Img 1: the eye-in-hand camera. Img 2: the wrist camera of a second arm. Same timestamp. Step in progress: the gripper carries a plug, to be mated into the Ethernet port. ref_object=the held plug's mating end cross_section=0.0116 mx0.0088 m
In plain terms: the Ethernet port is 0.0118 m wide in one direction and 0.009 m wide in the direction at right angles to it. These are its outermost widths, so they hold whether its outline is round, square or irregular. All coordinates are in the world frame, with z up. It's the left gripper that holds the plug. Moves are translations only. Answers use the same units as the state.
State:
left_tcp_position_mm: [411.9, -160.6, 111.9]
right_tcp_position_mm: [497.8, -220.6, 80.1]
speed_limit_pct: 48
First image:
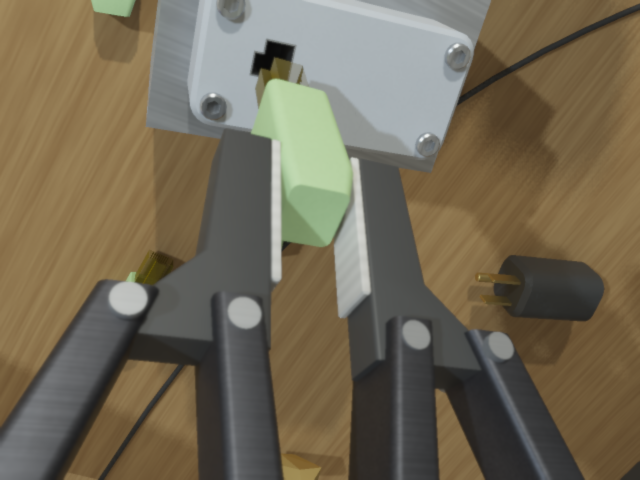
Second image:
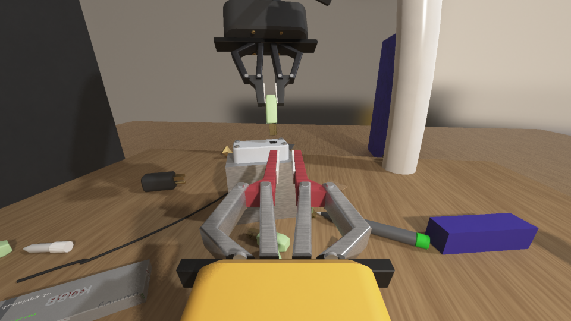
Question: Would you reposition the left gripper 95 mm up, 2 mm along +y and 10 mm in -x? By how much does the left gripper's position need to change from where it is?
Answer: [-10.0, 2.0, 95.0]
